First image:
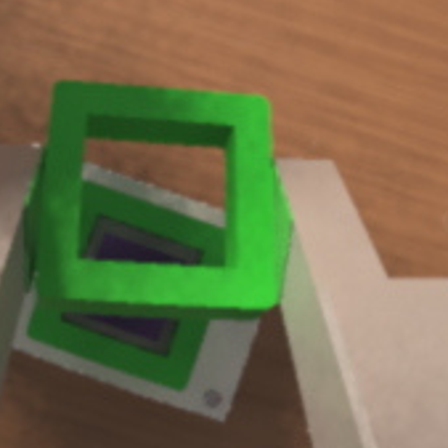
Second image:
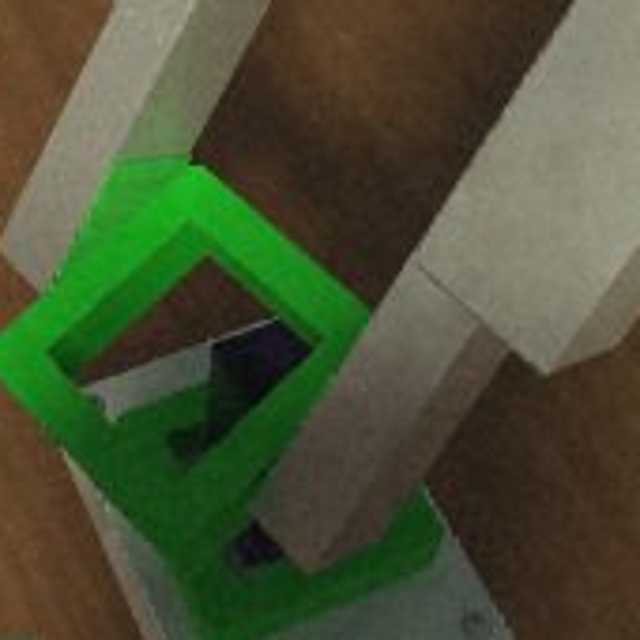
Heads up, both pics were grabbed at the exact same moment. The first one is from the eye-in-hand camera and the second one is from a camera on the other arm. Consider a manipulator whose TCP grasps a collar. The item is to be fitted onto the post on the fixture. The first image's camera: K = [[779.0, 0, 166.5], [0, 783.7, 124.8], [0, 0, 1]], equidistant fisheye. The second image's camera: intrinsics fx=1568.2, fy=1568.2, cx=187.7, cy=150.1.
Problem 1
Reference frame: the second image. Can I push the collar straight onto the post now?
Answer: Not yet. Swing the collar's rear end 14° to the right and 8° away from the viewer, pivoting on its leading end. Twist it 17° clockwise, as seen from its rear end. Shift the collar 14.1 mm to the right and 9.3 mm away from the viewer. Then guide it straight on.
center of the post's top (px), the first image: (131, 287)
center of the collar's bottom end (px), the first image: (153, 210)
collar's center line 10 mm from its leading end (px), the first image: (159, 192)
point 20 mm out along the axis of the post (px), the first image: (130, 288)
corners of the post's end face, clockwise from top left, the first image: (104, 231), (186, 260), (158, 342), (75, 313)
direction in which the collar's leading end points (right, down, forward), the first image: [-0.13, 0.45, 0.89]
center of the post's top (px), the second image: (289, 370)
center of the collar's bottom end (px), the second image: (200, 377)
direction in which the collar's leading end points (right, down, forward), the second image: [0.23, 0.52, 0.82]
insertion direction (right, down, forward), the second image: [-0.02, 0.63, 0.77]
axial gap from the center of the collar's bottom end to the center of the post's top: 10.6 mm
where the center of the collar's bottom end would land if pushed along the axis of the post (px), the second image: (198, 411)
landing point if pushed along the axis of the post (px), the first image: (152, 214)
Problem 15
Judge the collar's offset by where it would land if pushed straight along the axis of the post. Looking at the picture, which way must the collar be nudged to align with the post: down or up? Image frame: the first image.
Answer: Down
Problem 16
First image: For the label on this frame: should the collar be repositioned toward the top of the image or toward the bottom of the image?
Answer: Bottom
